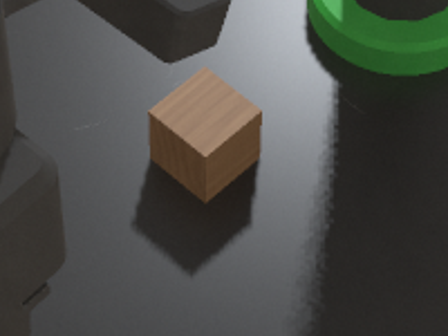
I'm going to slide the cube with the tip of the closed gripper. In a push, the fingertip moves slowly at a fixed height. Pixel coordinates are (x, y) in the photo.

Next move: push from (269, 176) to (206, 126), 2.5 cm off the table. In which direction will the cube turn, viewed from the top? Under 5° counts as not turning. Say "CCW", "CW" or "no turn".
no turn
